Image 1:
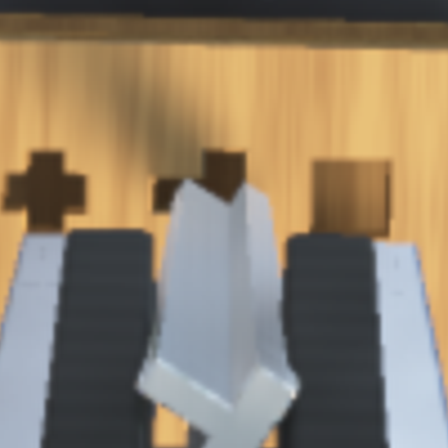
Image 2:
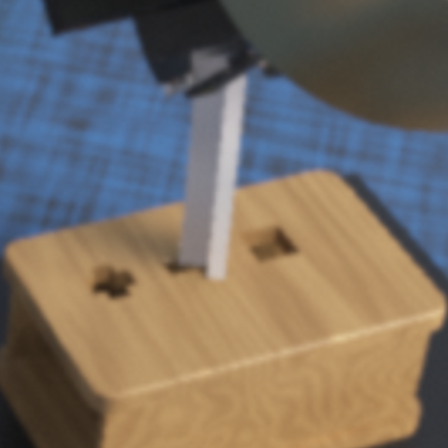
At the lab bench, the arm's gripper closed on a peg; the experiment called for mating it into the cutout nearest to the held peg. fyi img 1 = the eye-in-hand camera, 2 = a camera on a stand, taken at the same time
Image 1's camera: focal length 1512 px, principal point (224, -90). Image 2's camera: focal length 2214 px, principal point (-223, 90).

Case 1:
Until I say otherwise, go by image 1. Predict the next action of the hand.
Turn the peg 31.3° counterclockwise, as seen from its rear end. Move the peg 2.0 mm left and 1.5 mm up in the image. Then slide it straight in.
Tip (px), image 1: (213, 208)
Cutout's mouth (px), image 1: (198, 196)
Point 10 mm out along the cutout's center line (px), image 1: (198, 213)
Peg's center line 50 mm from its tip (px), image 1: (209, 306)
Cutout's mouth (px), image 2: (190, 262)
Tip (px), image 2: (202, 263)
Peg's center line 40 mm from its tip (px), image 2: (216, 117)
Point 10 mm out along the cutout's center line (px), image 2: (195, 227)
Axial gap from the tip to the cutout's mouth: 0.3 mm
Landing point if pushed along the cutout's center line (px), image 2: (201, 264)
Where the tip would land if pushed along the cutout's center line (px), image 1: (213, 208)
